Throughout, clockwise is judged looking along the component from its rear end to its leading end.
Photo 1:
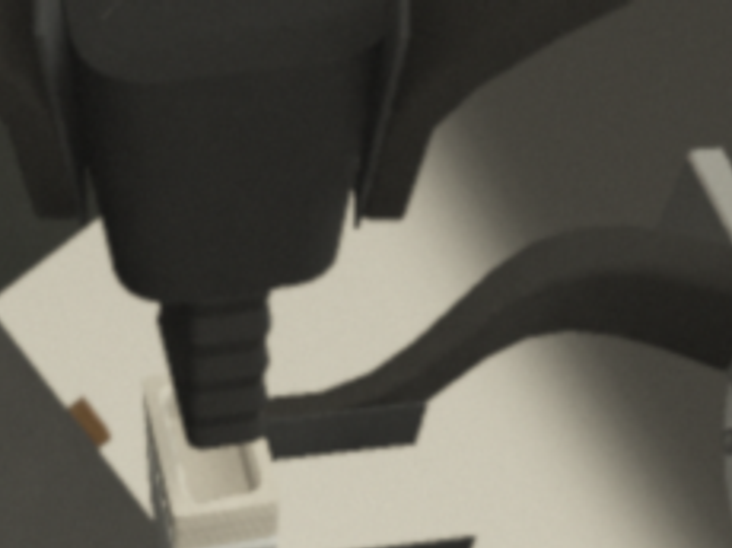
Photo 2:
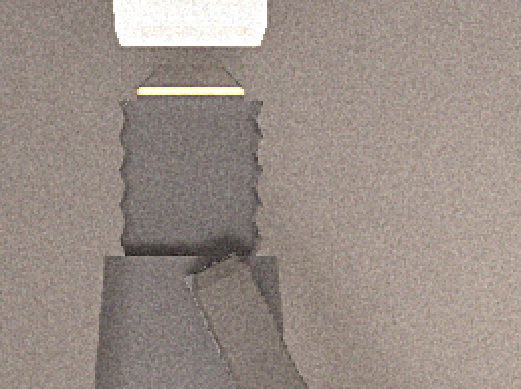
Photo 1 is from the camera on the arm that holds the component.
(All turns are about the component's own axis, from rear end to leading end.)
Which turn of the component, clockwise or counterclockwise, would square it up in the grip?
Clockwise
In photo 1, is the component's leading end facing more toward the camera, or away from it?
Away
